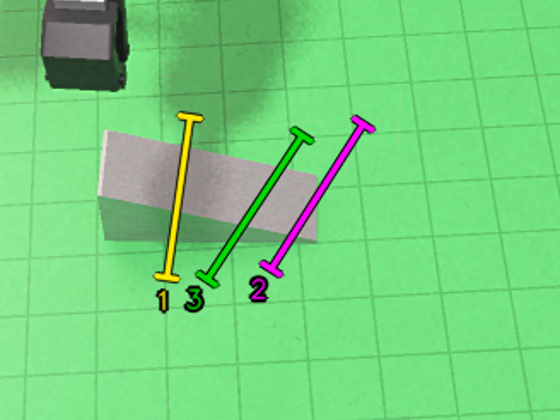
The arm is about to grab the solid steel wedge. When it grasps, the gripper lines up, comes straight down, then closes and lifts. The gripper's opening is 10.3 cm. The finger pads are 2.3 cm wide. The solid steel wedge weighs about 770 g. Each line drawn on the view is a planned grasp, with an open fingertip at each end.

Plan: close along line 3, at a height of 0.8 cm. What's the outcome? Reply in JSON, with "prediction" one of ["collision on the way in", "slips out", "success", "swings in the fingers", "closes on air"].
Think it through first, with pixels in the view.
Open fingertips: (207, 279) and (302, 135)
Way in: clear.
The fingers overlap it by 1.3 cm from their tips.
They meet a corner or a slope.
That's too steep for friction to hold.
Answer: {"prediction": "slips out"}
